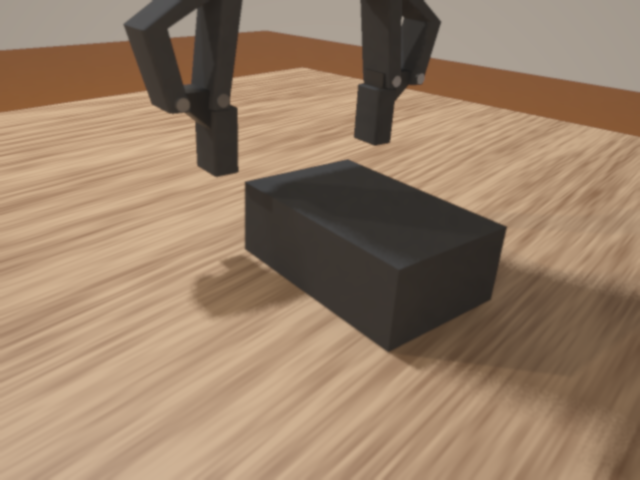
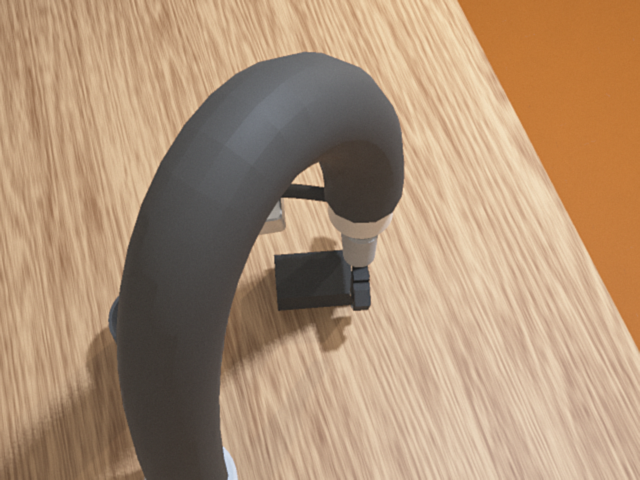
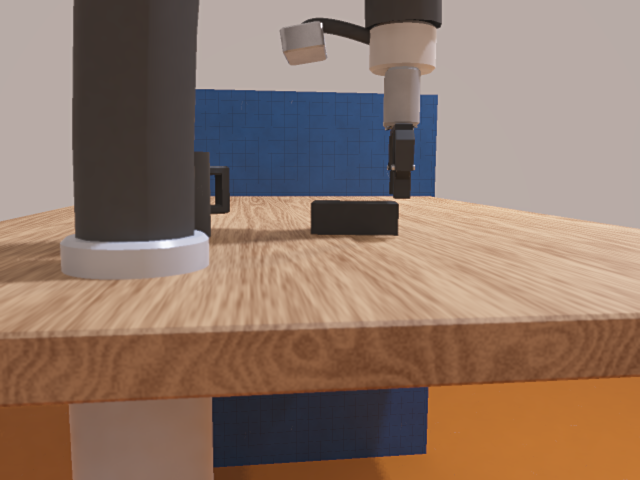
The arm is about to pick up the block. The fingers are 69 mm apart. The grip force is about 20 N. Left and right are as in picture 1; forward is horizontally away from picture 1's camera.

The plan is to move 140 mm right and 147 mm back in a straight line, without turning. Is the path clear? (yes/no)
no
